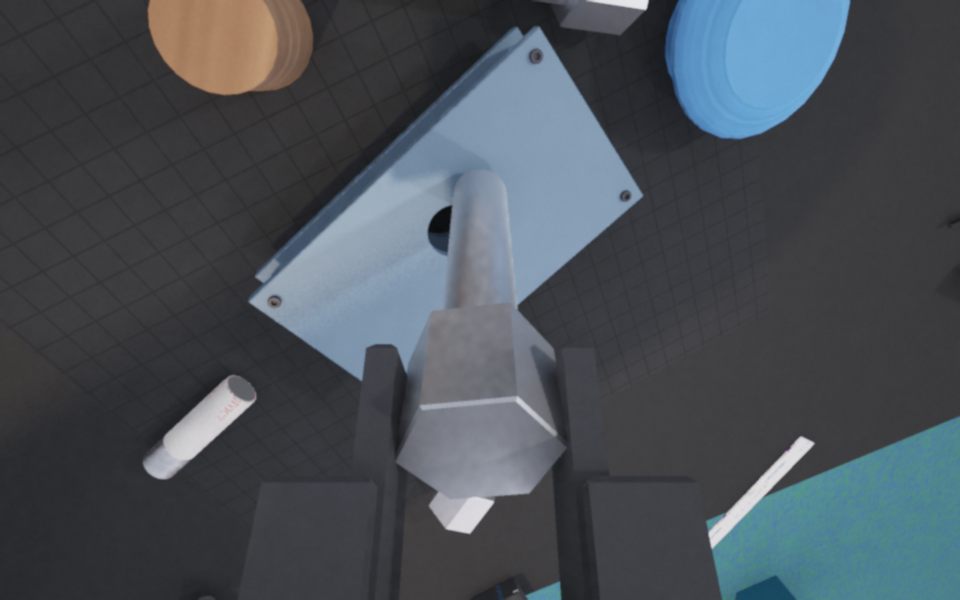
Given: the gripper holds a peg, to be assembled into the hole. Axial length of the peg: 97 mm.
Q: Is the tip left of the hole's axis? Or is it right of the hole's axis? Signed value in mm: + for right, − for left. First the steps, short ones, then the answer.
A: Tip at x=479, y=194, hole at x=454, y=231
Gap along the axis ≈ 4.0 mm
Pushed straight in, it lands at x=476, y=190
Its miss has a component of 22.6 px right
Scale that way ≈ 2.96 px/mm
Offset = 22.6 / 2.96 = 7.6 mm
Answer: 7.6

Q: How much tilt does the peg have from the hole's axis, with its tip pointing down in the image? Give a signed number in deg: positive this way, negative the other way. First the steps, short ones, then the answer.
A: Tip at x=479, y=194
50 mm back along its center line: x=479, y=286
If it were straight, that would be at x=538, y=254
The difference has a component of 29.2 px down in the image
At about 3.85 px/mm, that's 29.2 / 3.85 = 7.6 mm
Its tail end leans asin(7.6 / 50) = 9° that way, so its tip points up in the image
Answer: -9

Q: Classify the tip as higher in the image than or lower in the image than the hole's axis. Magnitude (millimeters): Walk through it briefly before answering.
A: Tip at x=479, y=194, hole at x=454, y=231
Gap along the axis ≈ 4.0 mm
Pushed straight in, it lands at x=476, y=190
Its miss has a component of 38.4 px up in the image
Scale that way ≈ 2.93 px/mm
Offset = 38.4 / 2.93 = 13.1 mm
Answer: Higher, 13.1 mm

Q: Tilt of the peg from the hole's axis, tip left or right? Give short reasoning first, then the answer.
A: Tip at x=479, y=194
50 mm back along its center line: x=479, y=286
If it were straight, that would be at x=538, y=254
The difference has a component of 54.7 px left
At about 4.06 px/mm, that's 54.7 / 4.06 = 13.5 mm
Its tail end leans asin(13.5 / 50) = 16° that way, so its tip points right
Answer: Right
